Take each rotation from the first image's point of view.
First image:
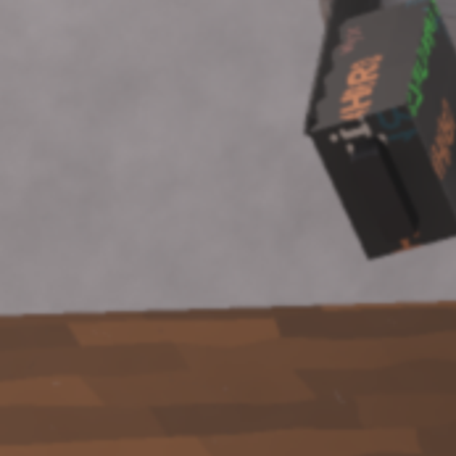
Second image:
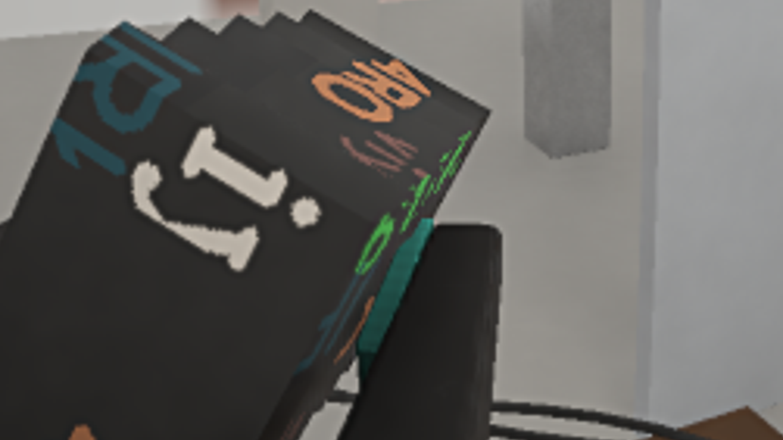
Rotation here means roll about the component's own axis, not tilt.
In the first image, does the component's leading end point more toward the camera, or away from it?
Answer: Toward

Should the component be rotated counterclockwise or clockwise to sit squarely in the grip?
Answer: Clockwise
